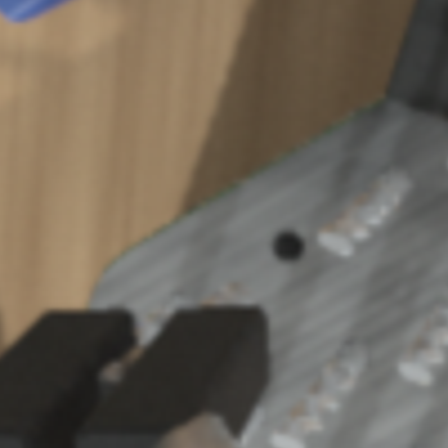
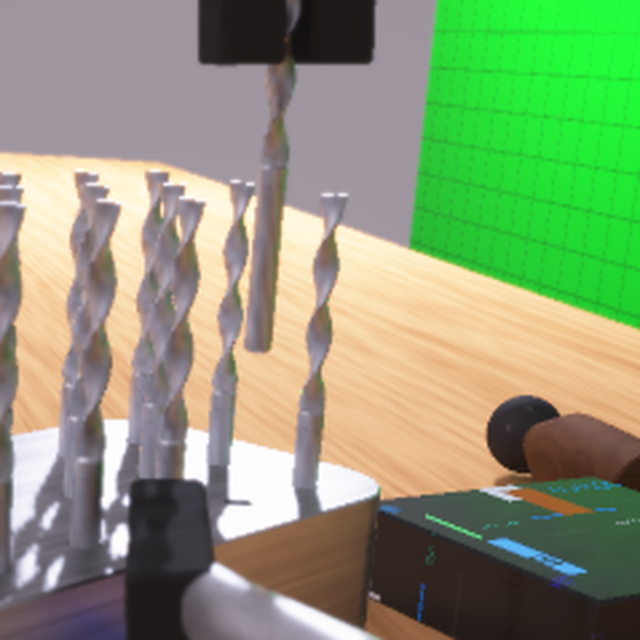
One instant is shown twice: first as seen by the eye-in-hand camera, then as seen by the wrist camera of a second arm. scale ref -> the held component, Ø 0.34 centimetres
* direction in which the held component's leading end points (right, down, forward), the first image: [0.03, -0.17, 0.98]
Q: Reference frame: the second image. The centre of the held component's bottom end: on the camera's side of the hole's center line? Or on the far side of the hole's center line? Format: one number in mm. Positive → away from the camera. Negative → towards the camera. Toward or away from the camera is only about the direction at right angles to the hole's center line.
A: 2.5
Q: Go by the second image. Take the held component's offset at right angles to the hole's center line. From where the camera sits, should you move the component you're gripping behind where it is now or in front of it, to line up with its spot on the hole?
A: In front
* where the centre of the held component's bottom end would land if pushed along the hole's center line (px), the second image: (244, 497)
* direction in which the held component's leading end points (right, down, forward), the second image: [-0.07, 0.94, 0.34]
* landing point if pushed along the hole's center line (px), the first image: (274, 264)
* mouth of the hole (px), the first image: (288, 246)
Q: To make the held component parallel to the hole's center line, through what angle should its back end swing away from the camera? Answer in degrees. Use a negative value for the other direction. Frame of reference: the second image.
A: 4
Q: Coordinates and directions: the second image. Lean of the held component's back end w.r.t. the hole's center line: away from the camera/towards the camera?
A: towards
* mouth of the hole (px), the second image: (239, 502)
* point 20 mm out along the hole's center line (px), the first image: (248, 281)
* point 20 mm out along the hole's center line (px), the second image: (253, 340)
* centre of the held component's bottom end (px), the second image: (257, 350)
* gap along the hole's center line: 18.4 mm
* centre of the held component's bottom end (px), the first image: (237, 298)
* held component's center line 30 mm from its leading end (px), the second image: (279, 94)
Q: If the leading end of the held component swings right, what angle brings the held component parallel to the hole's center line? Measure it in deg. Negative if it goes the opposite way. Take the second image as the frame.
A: 0
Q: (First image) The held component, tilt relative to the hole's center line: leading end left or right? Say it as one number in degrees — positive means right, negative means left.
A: -2
